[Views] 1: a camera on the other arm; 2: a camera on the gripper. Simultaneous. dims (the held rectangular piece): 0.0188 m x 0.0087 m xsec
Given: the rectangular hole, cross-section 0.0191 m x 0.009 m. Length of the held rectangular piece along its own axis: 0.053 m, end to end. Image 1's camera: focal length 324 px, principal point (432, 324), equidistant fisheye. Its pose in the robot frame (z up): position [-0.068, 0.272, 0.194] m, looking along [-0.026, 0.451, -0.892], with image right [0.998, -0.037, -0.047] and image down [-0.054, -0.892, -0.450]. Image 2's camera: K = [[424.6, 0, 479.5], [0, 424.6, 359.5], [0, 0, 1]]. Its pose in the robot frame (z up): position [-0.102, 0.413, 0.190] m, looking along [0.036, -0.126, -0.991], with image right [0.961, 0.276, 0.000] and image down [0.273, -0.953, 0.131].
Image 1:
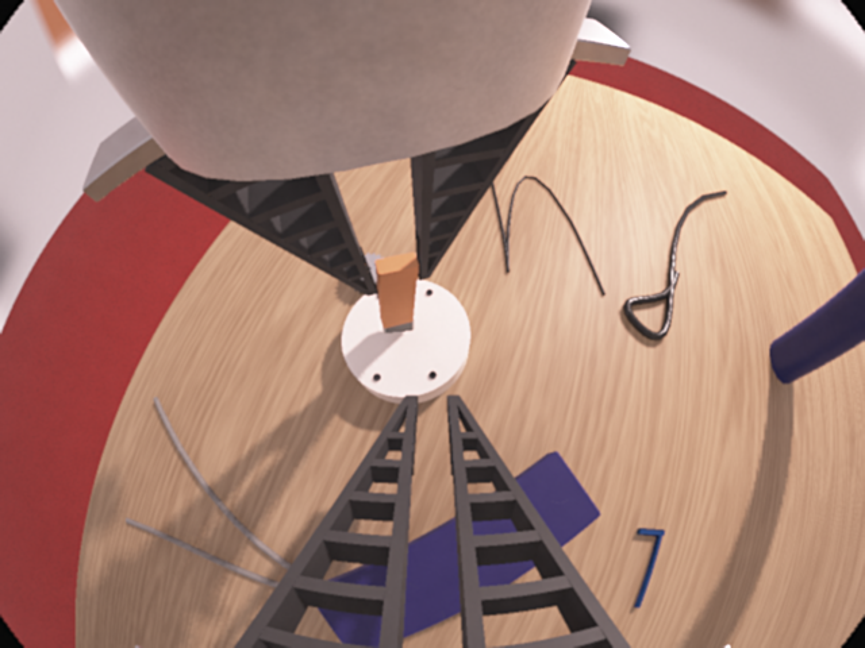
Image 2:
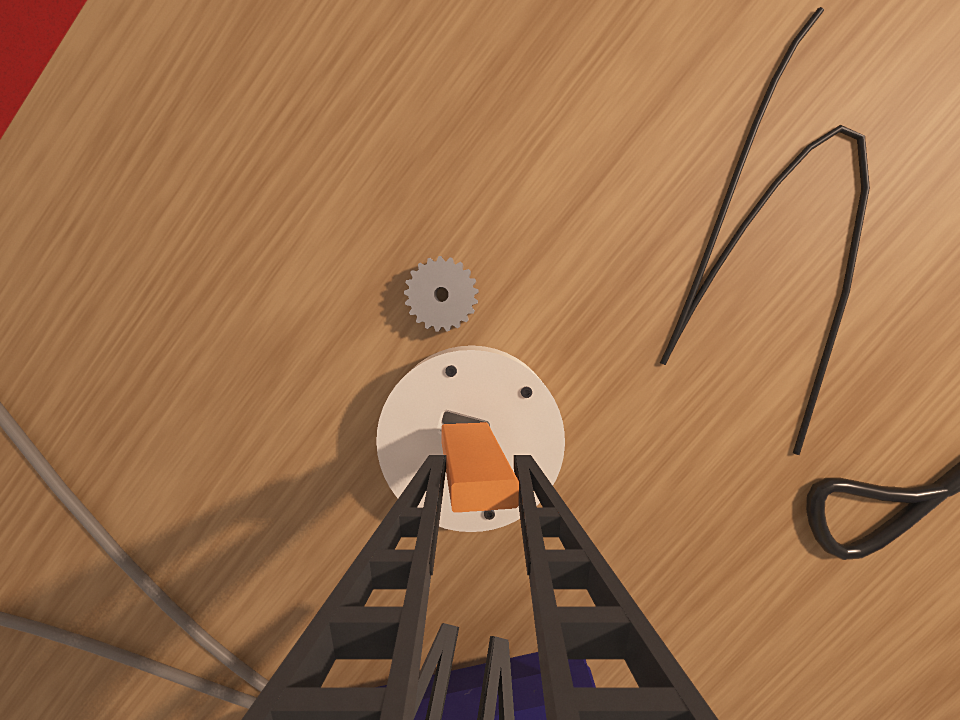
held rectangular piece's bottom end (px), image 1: (396, 318)
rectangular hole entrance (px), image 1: (396, 324)
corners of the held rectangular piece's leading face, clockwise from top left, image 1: (379, 316), (409, 309), (413, 321), (383, 328)
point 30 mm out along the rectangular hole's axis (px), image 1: (388, 299)
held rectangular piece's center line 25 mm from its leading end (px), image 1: (396, 295)
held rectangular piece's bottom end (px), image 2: (465, 433)
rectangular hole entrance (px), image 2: (463, 427)
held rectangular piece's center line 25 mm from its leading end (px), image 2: (473, 457)
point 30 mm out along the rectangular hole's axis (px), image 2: (460, 452)
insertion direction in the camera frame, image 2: [0.00, -0.13, 0.99]
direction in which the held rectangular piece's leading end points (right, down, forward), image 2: [-0.14, -0.16, 0.98]
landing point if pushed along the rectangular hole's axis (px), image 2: (465, 428)
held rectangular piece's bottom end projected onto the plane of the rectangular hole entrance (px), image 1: (398, 324)
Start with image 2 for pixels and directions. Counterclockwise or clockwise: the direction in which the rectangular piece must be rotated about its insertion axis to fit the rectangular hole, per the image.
clockwise
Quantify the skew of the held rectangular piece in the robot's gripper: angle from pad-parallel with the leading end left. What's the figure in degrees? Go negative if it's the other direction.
8
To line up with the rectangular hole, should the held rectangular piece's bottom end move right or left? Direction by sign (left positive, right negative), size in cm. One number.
0.10
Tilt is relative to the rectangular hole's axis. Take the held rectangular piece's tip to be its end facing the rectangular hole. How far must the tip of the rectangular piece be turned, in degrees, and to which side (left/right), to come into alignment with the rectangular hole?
8 degrees, right
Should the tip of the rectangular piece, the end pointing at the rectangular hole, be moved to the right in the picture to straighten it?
Yes
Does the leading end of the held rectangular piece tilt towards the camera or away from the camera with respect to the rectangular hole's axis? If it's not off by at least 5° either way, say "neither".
neither
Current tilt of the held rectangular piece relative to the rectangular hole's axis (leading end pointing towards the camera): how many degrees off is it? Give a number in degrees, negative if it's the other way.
0
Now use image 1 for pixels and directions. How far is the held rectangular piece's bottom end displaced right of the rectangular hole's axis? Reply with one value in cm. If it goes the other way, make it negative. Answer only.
0.10
